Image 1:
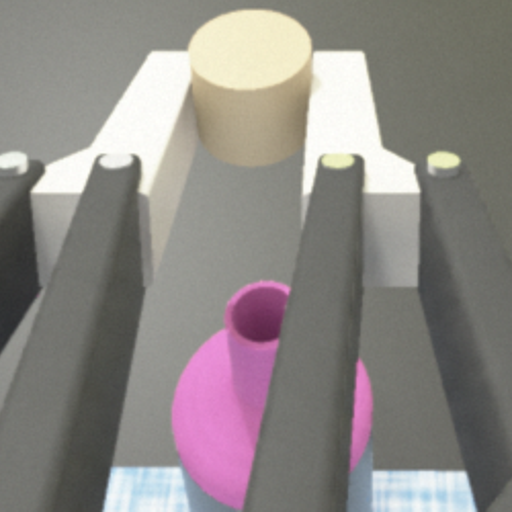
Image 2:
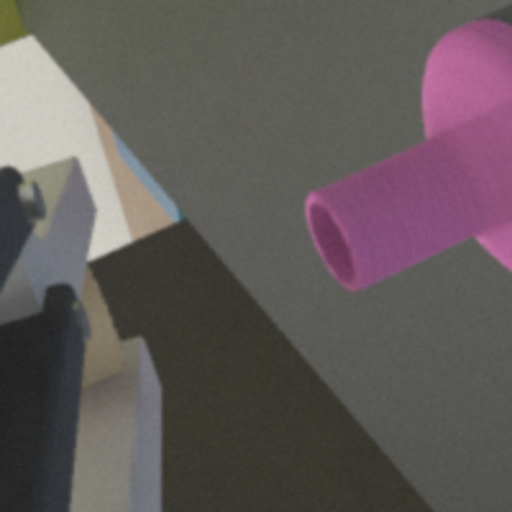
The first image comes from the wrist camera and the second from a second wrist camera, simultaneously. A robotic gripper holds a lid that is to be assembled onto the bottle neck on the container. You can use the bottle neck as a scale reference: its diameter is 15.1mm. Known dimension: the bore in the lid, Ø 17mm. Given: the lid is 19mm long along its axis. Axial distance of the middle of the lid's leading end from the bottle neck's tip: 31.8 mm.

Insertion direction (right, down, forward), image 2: [0.90, -0.38, 0.23]
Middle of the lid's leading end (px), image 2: (95,302)
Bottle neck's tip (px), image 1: (263,313)
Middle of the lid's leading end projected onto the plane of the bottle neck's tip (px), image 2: (282,217)
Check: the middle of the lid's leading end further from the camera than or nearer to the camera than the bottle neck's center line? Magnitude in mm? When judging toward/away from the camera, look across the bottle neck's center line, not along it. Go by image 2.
Further, 17.5 mm
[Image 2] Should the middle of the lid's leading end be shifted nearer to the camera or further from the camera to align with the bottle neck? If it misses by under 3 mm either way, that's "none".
Nearer
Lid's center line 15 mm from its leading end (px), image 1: (251,64)
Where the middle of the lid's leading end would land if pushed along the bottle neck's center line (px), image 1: (265,235)
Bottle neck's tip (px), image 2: (331,243)
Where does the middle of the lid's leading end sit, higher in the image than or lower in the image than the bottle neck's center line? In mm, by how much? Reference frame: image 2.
Higher, 6.4 mm
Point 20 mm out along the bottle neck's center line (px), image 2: (204,302)
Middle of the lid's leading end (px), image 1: (255,124)
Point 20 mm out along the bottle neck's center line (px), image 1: (257,245)
